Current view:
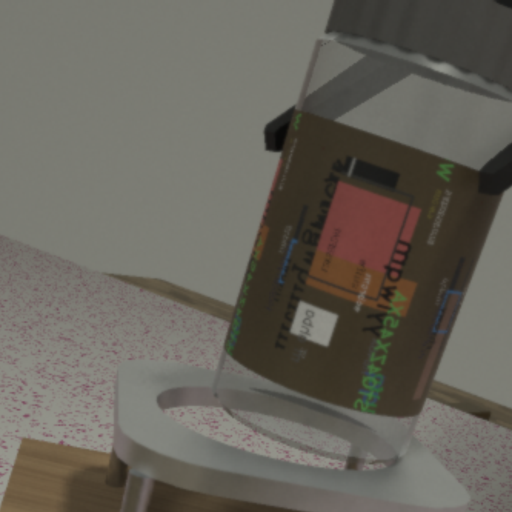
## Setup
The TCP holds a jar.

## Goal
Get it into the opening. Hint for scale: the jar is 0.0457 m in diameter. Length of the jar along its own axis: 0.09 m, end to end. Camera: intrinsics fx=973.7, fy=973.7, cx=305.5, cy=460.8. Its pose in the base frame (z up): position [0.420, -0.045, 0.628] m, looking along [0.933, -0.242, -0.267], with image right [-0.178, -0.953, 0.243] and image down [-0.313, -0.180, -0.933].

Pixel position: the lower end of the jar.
[307, 423]
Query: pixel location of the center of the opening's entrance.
[278, 425]
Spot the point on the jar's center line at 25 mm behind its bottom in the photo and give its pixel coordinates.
[343, 318]
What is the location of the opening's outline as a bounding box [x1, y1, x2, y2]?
[157, 386, 396, 469]
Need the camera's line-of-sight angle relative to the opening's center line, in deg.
76
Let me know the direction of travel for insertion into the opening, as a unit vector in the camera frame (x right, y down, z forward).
[-0.24, 0.93, 0.27]
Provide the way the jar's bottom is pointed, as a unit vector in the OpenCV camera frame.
[-0.31, 0.90, 0.30]
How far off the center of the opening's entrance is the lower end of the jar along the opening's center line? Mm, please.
1.8 mm
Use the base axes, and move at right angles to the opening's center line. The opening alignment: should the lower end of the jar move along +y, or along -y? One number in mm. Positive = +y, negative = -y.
+6.1
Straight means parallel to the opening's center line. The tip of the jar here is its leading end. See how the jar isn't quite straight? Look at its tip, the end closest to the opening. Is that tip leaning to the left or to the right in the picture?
Left
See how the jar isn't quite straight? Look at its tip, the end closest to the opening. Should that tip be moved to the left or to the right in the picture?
Right
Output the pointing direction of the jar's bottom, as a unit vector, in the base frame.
[0.05, 0.06, -1.00]
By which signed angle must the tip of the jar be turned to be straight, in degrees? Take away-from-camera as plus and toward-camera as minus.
-2°
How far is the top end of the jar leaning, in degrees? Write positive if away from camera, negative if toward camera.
-2°
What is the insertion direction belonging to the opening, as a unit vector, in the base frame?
[0.00, 0.00, -1.00]
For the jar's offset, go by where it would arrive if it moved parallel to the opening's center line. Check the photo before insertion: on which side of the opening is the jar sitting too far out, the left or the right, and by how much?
The right, 6.2 mm
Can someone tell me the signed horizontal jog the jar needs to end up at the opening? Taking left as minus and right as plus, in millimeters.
-6.2 mm
